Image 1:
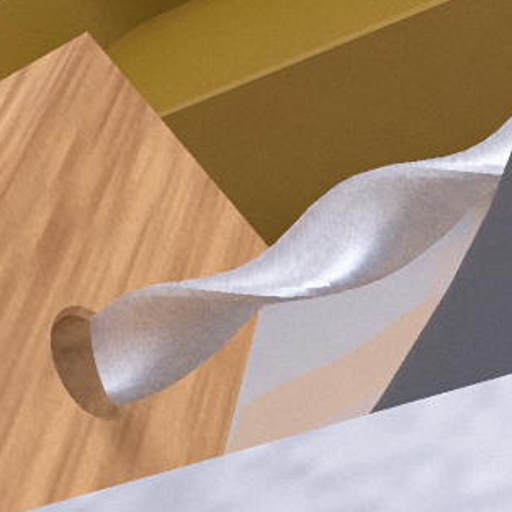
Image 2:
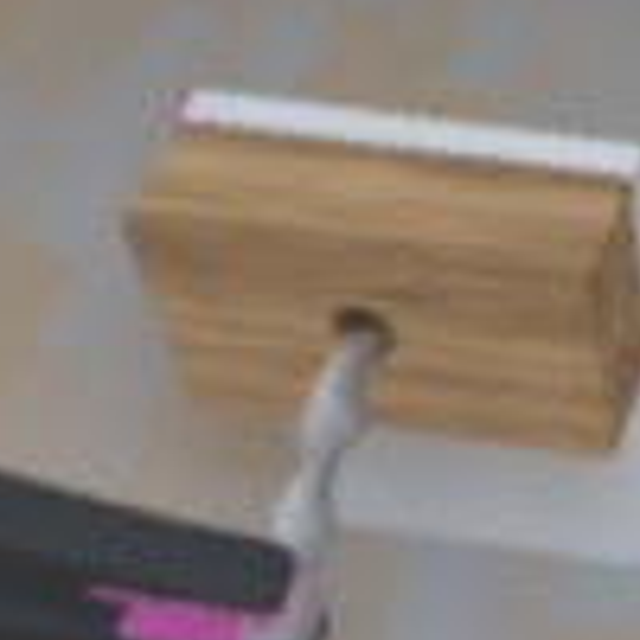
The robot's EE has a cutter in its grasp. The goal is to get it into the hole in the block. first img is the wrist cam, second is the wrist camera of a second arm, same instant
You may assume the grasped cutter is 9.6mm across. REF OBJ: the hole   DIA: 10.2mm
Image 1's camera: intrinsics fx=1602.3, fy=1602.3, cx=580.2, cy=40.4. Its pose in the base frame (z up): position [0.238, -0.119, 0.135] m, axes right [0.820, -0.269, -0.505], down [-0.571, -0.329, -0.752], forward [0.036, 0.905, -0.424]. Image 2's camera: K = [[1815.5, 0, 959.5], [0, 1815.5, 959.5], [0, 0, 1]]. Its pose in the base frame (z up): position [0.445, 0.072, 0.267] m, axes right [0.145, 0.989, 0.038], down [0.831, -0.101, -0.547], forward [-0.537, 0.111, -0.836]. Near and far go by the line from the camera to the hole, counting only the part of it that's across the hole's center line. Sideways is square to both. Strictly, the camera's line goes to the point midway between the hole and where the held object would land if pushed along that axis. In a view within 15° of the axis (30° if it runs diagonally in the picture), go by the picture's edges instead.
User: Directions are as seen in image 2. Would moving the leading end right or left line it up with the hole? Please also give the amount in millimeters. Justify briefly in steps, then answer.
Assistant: Leading end at (357, 343), hole at (364, 337)
Gap along the axis ≈ 1.7 mm
Pushed straight in, it lands at (360, 337)
Its miss has a component of 3.6 px left
Scale that way ≈ 6.76 px/mm
Offset = 3.6 / 6.76 = 0.5 mm
Answer: right, 0.5 mm
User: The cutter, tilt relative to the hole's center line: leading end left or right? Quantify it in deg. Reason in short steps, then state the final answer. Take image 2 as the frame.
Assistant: Leading end at (357, 343)
50 mm back along its center line: (292, 580)
If it were straight, that would be at (245, 561)
The difference has a component of 50.6 px right
At about 7.39 px/mm, that's 50.6 / 7.39 = 6.8 mm
Its tail end leans asin(6.8 / 50) = 8° that way, so its leading end points left
Answer: left, 8 deg
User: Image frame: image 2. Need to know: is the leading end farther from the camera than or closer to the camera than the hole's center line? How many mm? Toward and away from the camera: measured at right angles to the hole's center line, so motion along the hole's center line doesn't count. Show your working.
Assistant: Image 2: leading end at (357, 343), hole at (364, 337)
Image 1: leading end at (106, 360), hole at (93, 362)
Let g be the gap along the axis, d the offset away from image 2's camera, and s the offset to the right in image 2
s ≈ -0.5 mm
In image 2 it looks 1.5 mm out along the axis: 0.71 g + 0.7 d = 1.5
In image 1 it looks 0.4 mm across the axis (down is positive): 1.0 d + 0.08 s = 0.4
Solving: g = 1.7 mm, d = 0.4 mm
Answer: farther, 0.4 mm
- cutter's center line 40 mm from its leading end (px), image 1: (484, 167)
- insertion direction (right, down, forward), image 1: [-0.86, 0.45, 0.23]
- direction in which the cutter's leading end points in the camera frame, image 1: [-0.88, 0.46, 0.09]
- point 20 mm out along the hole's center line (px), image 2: (323, 418)
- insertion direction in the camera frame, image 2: [0.15, -0.82, 0.55]
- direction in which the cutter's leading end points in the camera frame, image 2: [0.03, -0.87, 0.49]
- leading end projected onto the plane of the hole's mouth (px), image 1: (92, 368)
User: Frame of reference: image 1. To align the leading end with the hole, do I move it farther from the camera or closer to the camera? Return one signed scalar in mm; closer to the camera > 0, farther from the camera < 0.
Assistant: -0.6
